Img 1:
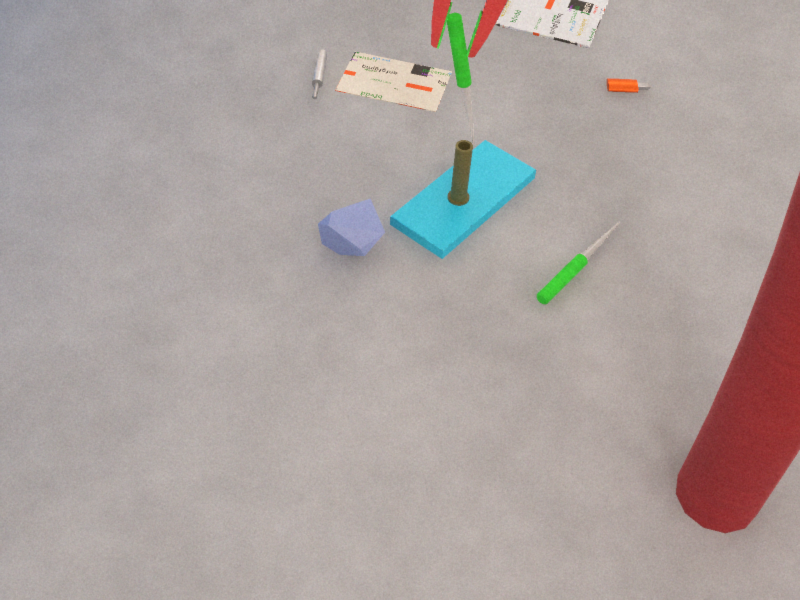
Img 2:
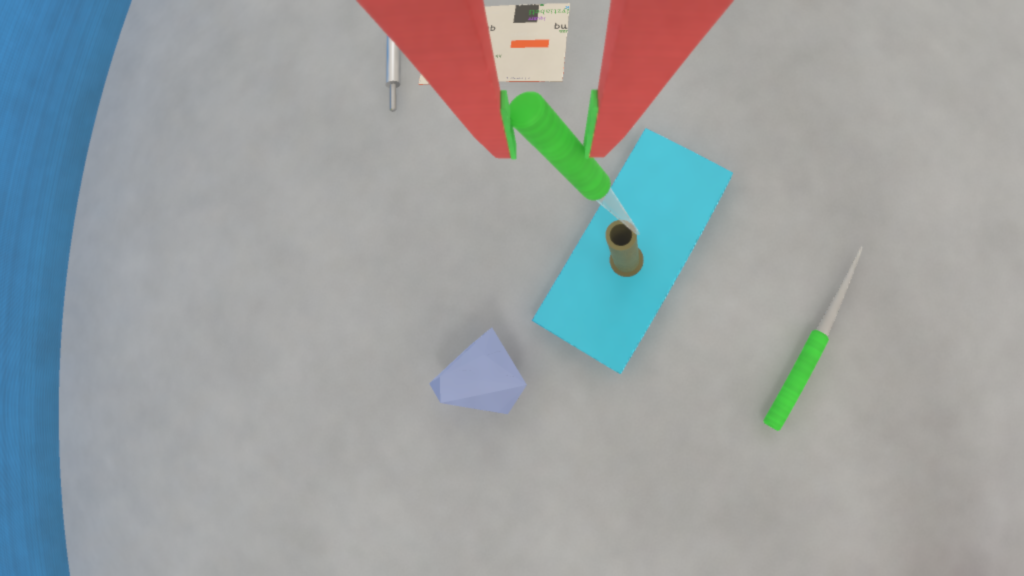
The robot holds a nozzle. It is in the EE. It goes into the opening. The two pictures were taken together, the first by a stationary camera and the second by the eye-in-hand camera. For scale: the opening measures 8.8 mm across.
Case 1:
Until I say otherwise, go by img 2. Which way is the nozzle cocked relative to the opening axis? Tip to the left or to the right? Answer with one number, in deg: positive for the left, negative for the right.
-13.3

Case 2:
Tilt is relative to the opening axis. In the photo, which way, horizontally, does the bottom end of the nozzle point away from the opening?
Right

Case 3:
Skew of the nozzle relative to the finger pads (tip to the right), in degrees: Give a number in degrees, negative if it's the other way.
23.2

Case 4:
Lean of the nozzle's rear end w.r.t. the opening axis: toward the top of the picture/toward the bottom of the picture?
up

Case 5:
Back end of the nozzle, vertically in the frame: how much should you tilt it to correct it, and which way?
4.3°, down

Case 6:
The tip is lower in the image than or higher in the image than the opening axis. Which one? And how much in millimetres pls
0 mm

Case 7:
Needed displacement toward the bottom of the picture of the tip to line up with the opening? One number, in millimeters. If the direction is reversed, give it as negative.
0
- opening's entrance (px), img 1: x=464, y=145
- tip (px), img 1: x=474, y=144
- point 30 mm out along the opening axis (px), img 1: x=468, y=112
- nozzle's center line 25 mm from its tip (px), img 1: x=469, y=114
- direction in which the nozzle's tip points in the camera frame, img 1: [0.18, 0.70, 0.69]
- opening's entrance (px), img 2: x=620, y=234
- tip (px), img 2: x=637, y=233
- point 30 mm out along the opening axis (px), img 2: x=616, y=213
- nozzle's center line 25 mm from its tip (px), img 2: x=618, y=211
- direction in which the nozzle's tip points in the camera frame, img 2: [0.45, 0.22, 0.87]
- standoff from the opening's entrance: 3 mm
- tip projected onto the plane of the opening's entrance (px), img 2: x=638, y=235
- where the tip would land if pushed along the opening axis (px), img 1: x=473, y=147

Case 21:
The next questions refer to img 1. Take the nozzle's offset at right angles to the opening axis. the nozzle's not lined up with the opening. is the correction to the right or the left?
to the left

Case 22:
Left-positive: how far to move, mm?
7 mm
